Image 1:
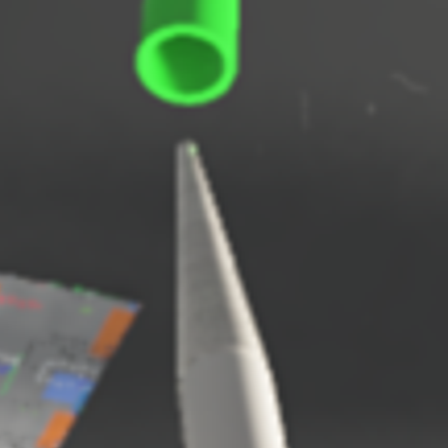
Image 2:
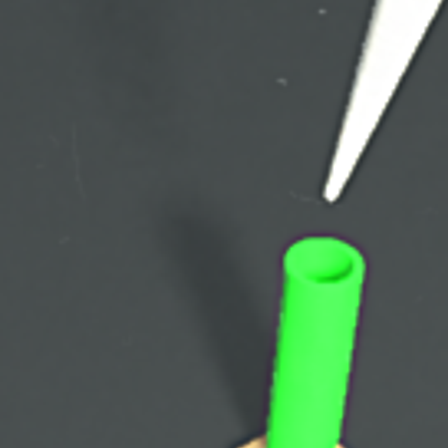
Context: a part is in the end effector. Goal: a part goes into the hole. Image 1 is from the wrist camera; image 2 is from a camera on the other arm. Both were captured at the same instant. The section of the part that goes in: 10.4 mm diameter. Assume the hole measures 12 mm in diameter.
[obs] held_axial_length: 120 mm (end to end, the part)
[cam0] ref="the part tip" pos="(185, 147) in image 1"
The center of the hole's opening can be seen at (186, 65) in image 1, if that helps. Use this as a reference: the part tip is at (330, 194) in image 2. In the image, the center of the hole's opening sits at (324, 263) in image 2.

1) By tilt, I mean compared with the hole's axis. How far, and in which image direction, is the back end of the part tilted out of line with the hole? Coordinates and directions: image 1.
7.1° to the right
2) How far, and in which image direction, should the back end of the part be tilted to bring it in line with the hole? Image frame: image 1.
7.1° to the left
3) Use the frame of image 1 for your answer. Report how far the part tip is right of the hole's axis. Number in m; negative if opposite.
+0.001
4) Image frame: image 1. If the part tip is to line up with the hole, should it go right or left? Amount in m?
left, 0.001 m
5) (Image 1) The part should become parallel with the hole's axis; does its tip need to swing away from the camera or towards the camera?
towards
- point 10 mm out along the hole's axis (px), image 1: (183, 109)
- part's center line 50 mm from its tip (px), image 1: (224, 388)
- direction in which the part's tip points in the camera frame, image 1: [-0.14, -0.69, 0.71]
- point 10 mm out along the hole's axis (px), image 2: (329, 222)
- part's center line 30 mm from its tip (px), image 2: (380, 68)
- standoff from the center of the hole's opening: 0.017 m
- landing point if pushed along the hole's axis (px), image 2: (321, 266)
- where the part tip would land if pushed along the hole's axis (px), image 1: (190, 70)
